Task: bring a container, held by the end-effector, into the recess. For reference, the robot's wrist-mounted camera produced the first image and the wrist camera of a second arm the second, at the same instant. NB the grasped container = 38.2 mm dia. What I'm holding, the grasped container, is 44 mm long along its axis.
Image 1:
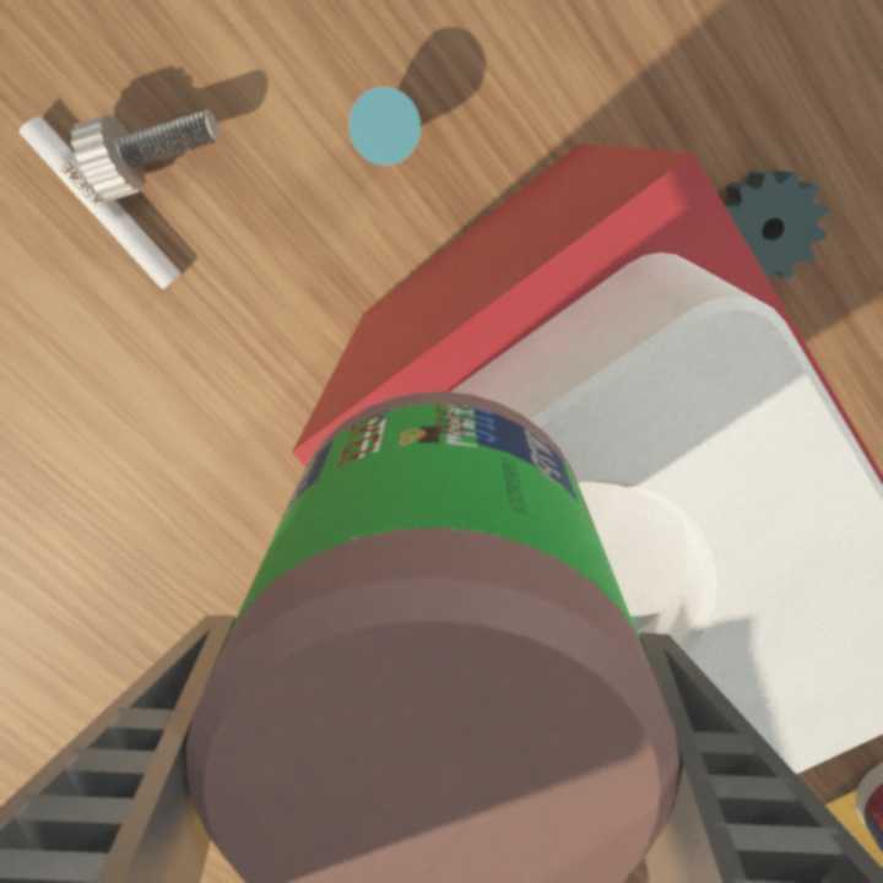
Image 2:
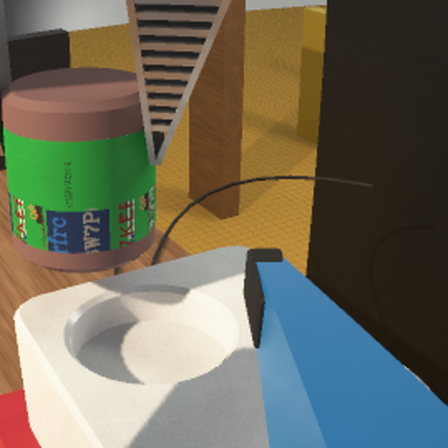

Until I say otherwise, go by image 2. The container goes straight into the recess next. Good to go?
No. Move the container 16.2 mm right and 26.0 mm towards the camera. Then slide it straight in.
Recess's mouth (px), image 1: [579, 598]
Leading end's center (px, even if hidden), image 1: [438, 521]
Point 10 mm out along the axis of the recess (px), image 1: [590, 640]
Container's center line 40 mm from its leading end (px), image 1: [432, 766]
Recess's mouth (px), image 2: [151, 329]
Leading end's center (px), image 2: [84, 242]
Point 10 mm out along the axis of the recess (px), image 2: [150, 295]
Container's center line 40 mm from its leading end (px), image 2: [78, 98]
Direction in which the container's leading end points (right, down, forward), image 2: [0.00, 0.87, 0.50]
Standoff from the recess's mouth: 11.6 mm
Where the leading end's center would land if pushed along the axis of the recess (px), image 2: [86, 279]
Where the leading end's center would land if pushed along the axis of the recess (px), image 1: [440, 481]
